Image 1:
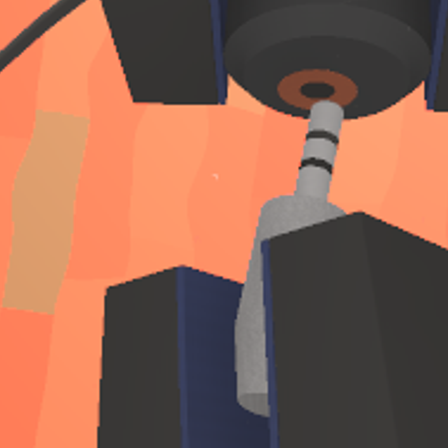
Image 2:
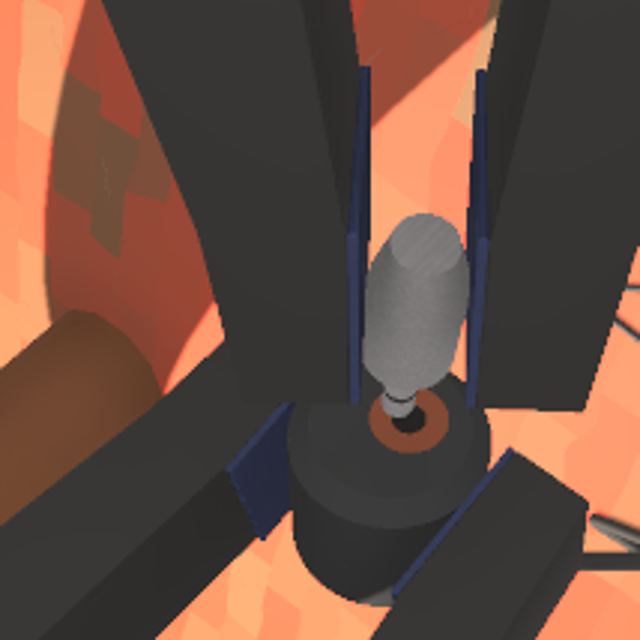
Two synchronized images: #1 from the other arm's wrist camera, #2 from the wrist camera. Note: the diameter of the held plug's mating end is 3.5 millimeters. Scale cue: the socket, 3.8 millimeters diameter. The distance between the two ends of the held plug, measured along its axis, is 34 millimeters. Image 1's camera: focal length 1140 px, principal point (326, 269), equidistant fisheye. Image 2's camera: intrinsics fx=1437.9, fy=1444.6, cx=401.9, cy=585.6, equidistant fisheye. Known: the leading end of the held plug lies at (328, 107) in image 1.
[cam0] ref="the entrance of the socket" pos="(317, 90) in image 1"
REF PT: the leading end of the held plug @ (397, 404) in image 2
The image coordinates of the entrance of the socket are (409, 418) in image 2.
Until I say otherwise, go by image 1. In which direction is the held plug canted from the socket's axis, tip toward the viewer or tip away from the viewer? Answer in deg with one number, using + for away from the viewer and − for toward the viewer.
6
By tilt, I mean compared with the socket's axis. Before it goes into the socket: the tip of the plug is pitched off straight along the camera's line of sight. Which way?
Away from the lens
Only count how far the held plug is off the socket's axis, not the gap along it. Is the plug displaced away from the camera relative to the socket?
No
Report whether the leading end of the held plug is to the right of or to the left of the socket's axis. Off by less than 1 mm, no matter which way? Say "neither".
right
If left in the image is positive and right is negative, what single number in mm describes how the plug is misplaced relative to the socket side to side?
-1 mm
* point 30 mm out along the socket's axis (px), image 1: (308, 358)
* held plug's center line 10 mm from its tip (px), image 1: (312, 186)
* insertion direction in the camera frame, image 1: [0.03, -0.93, 0.36]
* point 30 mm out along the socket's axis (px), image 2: (423, 239)
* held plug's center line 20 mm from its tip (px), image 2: (412, 318)
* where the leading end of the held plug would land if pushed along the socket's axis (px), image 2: (396, 416)
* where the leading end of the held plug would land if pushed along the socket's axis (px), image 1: (328, 87)
